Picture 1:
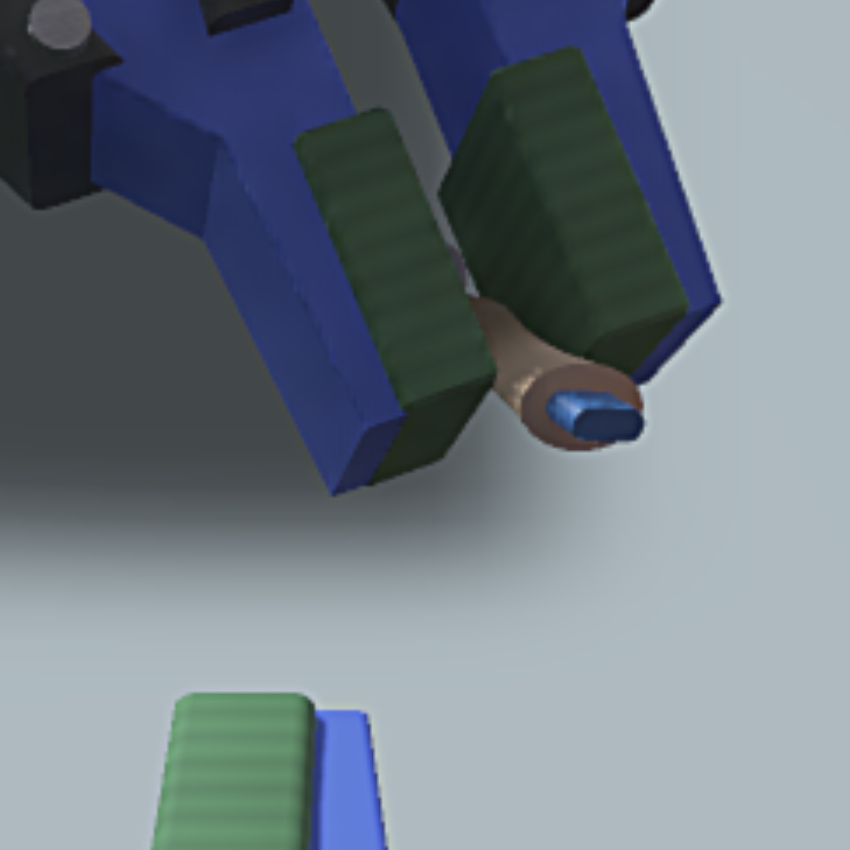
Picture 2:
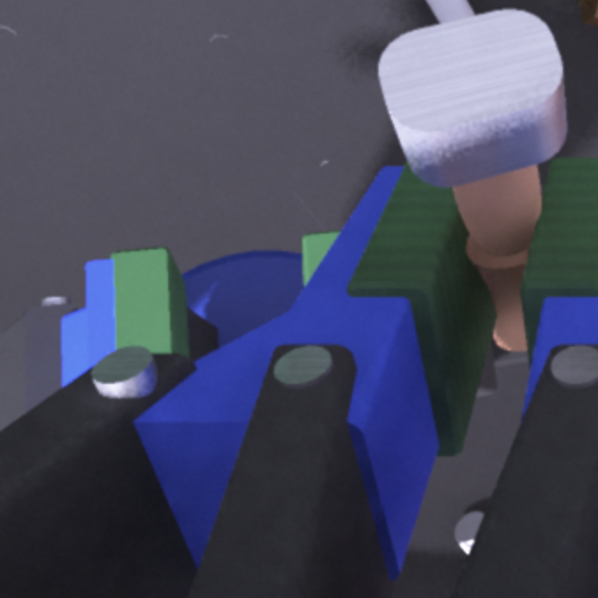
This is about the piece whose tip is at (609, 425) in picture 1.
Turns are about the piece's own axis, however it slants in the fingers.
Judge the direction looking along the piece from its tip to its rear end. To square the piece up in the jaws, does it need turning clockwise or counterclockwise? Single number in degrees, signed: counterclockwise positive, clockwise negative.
20.4
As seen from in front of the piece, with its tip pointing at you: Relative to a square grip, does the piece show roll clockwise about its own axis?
Yes
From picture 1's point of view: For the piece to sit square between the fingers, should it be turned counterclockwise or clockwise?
Counterclockwise
